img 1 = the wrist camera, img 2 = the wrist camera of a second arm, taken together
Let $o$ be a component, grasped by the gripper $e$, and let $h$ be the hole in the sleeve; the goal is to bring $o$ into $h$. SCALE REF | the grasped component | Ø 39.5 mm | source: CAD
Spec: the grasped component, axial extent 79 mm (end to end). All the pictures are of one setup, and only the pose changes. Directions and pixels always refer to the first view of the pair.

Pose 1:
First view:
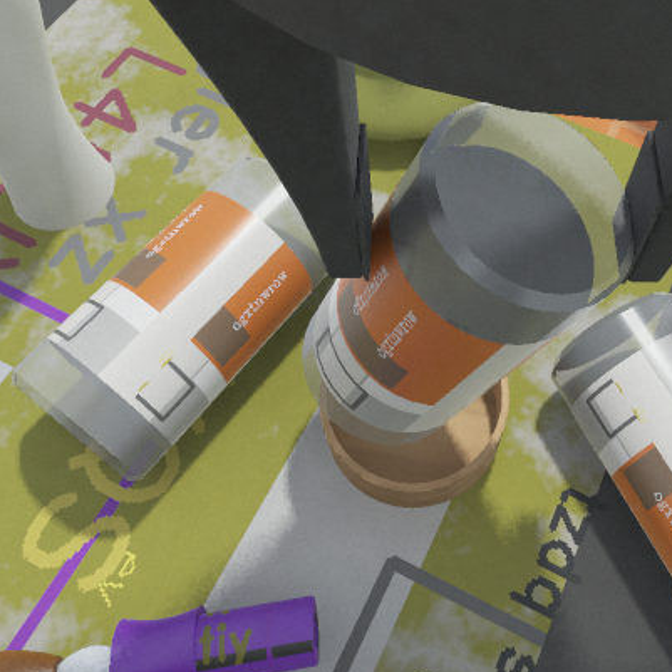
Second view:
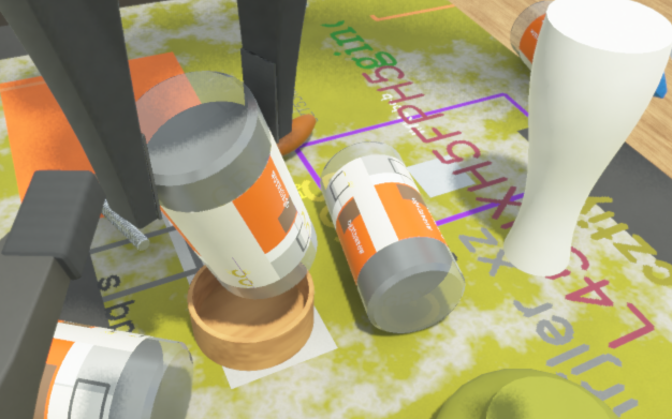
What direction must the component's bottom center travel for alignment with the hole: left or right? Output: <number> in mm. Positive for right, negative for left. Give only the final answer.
7.2
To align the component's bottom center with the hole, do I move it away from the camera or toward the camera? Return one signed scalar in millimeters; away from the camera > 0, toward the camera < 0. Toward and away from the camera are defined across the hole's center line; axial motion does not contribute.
-2.2
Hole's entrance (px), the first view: [415, 392]
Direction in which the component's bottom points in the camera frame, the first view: [-0.40, 0.51, 0.76]

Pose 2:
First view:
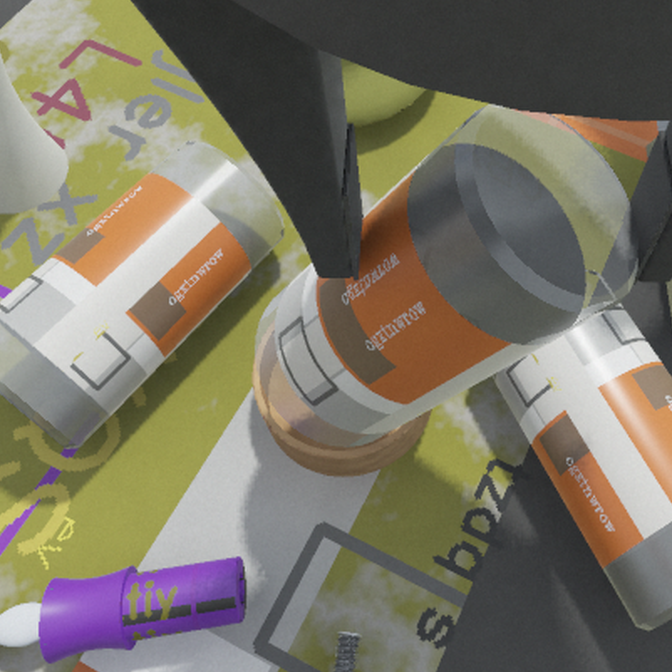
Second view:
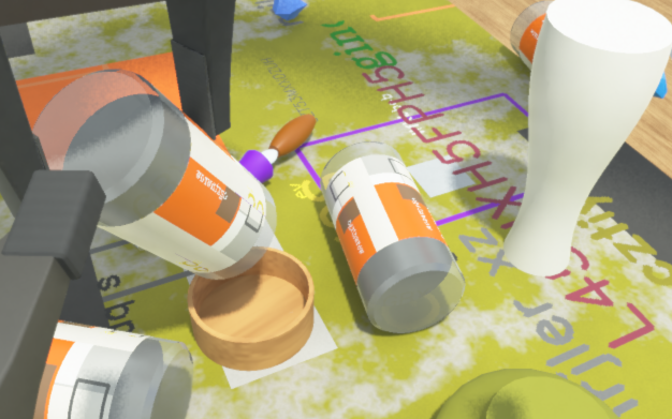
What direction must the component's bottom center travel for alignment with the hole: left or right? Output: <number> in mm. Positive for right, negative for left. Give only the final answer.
2.4
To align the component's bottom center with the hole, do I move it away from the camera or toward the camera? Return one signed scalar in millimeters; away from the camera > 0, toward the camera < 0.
9.3
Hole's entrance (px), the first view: [345, 365]
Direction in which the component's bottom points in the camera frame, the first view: [-0.59, 0.49, 0.65]

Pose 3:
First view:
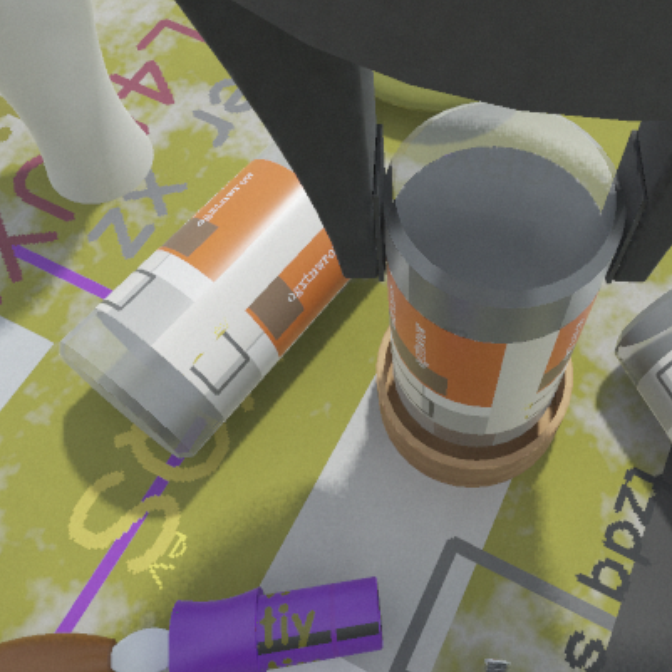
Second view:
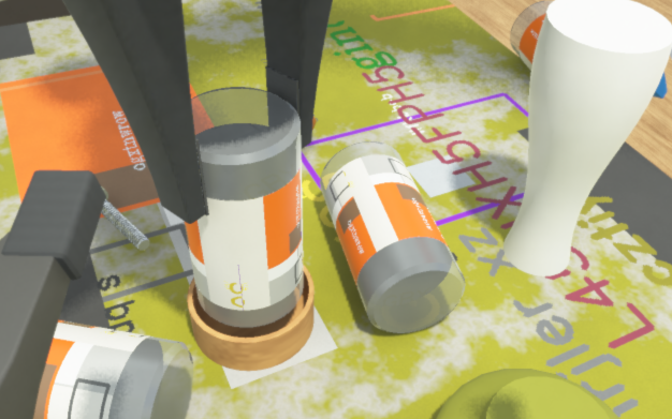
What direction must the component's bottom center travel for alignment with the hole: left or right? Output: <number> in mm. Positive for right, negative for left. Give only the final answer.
0.0
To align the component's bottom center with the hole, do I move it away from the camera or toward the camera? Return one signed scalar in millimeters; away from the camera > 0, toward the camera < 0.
0.0
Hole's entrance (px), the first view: [475, 367]
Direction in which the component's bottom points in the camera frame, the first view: [-0.06, 0.54, 0.84]

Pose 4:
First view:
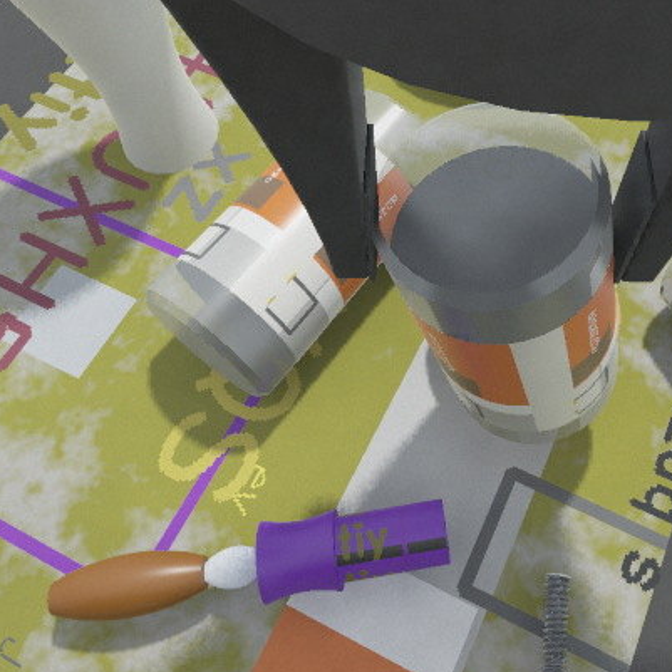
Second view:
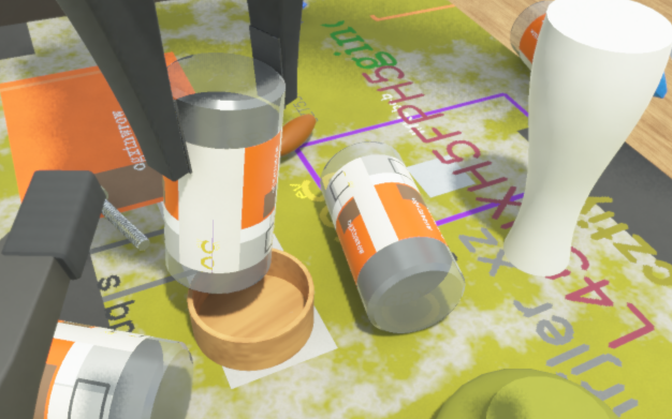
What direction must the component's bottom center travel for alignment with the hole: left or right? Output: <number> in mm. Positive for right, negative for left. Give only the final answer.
-3.6
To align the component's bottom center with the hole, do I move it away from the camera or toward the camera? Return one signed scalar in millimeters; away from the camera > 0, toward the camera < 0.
16.0
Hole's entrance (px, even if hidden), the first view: [527, 308]
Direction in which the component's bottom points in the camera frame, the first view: [0.16, 0.53, 0.83]
